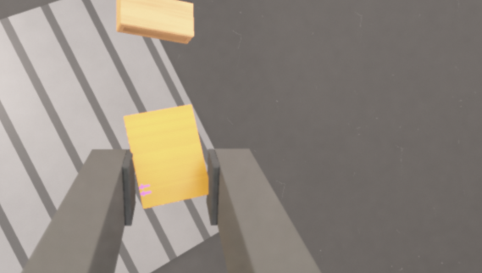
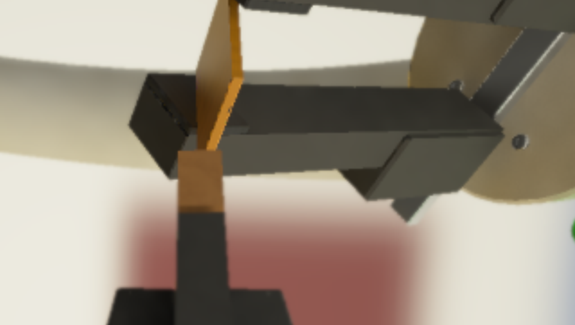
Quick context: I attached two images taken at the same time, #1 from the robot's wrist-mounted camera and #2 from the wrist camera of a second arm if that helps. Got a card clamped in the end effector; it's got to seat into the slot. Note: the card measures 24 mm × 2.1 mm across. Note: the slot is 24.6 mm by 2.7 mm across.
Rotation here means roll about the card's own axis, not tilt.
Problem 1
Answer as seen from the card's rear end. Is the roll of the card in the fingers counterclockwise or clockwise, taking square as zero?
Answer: Clockwise
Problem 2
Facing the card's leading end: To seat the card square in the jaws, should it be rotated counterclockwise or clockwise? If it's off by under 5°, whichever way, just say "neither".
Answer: Clockwise
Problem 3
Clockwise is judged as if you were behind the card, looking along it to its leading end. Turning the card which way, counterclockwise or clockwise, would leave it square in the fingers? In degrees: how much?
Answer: 8° counterclockwise
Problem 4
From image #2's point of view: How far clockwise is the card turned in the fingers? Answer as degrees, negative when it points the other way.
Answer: -8
